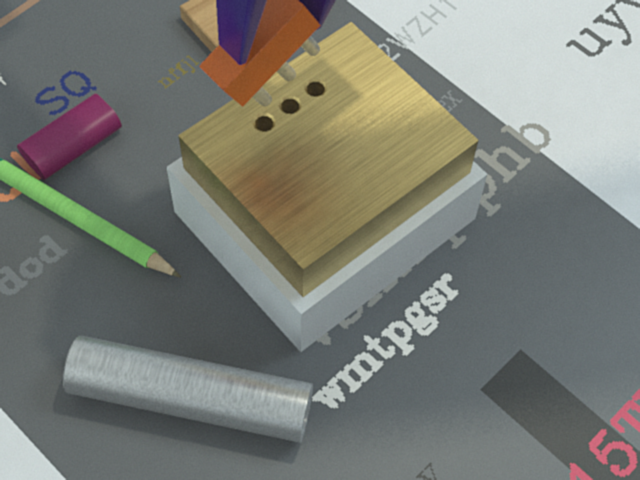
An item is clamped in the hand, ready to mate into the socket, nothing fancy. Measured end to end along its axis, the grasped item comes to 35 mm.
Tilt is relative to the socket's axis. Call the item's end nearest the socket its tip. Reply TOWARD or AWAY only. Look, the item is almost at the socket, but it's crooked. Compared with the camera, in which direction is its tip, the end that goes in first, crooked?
AWAY

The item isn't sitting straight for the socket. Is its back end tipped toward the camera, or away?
Toward

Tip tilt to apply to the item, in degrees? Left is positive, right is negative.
+20°
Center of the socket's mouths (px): (290, 104)
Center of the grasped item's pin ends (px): (289, 74)
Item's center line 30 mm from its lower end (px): (256, 42)
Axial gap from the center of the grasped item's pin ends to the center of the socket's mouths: 17.5 mm
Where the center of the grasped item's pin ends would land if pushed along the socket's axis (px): (289, 104)
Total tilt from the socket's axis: 25°
